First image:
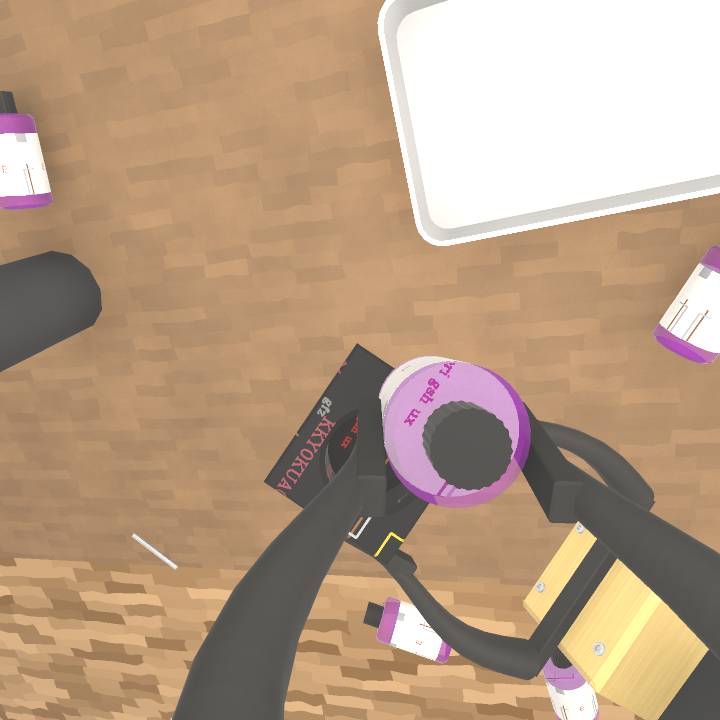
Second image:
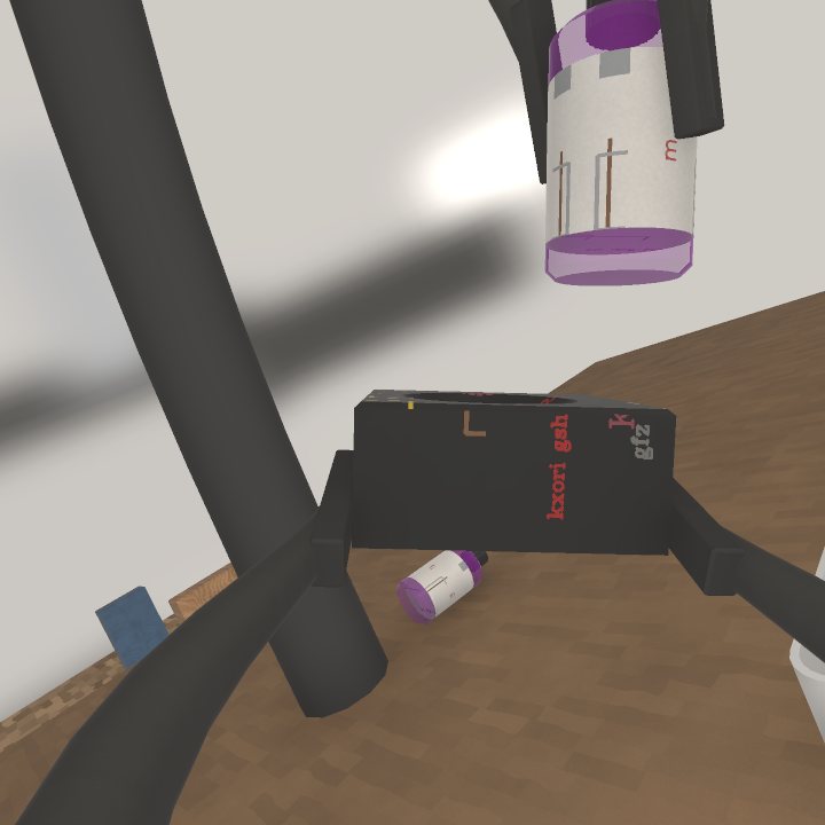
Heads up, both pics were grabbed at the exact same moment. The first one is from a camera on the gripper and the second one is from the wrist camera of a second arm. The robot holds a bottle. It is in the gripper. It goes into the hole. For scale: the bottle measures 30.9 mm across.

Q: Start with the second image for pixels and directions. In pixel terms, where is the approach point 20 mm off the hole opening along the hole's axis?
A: (492, 308)
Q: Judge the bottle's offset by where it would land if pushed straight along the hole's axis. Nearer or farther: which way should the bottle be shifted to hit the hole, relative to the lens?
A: Nearer
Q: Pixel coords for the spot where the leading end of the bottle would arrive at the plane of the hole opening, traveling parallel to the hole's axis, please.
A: (609, 400)
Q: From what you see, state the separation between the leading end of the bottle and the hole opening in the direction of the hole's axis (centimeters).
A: 2.72 cm
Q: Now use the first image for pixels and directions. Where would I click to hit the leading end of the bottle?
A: (428, 406)
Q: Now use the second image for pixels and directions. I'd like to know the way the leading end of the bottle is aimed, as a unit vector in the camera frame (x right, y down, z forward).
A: [0.00, 1.00, 0.07]
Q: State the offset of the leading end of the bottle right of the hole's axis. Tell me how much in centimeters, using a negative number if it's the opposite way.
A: 2.66
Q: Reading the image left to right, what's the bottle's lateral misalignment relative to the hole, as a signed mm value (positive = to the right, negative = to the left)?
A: +26.6 mm
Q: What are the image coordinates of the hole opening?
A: (488, 397)
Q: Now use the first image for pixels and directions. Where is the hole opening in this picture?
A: (374, 461)
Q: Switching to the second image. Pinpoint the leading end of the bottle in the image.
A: (615, 278)
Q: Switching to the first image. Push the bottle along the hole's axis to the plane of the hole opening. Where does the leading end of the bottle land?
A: (417, 398)
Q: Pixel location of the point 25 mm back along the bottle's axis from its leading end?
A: (439, 418)
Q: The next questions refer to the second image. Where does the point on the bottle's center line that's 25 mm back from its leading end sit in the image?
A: (618, 163)
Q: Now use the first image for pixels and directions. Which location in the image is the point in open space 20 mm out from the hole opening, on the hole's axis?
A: (376, 474)
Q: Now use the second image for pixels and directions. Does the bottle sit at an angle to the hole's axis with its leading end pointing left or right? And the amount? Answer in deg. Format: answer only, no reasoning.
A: Right, 1 degree
